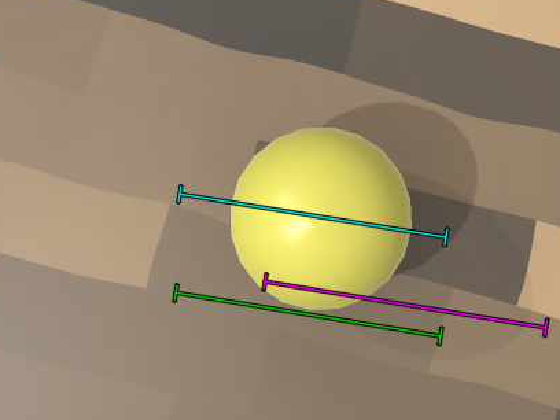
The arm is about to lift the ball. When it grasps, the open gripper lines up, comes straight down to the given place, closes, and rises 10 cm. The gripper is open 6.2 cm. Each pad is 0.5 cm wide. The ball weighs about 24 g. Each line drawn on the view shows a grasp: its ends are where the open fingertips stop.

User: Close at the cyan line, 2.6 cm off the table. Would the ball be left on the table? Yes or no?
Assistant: No
